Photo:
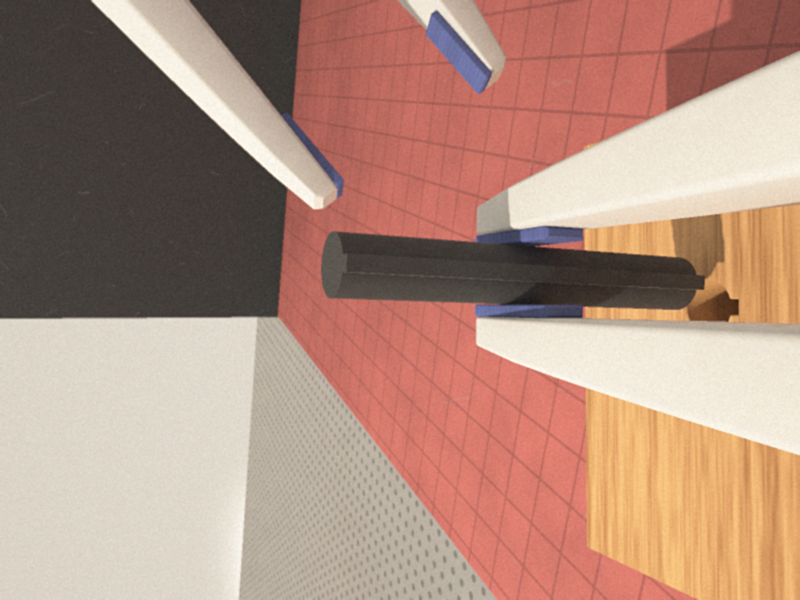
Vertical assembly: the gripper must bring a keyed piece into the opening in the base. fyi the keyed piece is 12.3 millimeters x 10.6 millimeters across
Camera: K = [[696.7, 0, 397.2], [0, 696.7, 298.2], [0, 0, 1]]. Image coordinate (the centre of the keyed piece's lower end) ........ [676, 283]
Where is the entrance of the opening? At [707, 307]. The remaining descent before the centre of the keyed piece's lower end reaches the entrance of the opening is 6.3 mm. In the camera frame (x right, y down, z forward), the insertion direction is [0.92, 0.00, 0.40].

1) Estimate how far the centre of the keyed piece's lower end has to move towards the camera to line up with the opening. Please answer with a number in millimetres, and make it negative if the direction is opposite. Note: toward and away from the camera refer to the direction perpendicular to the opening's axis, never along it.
2.0
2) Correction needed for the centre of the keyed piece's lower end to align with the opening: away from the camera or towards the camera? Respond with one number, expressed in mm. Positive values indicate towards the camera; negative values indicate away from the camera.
2.0
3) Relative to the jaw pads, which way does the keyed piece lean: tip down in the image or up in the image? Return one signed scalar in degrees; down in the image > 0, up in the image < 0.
1
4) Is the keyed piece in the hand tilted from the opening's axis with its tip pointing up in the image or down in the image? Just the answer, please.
down
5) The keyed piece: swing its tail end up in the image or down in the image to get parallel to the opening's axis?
down
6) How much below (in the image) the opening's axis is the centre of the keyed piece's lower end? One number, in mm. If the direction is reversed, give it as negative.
-4.7
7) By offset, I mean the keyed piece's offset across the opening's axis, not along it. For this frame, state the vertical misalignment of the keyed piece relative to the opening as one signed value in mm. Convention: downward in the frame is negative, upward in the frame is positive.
+4.7 mm
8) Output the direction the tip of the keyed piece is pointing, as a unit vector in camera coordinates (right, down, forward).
[0.91, 0.03, 0.41]
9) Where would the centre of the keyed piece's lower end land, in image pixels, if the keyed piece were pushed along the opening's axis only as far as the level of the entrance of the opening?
[699, 284]
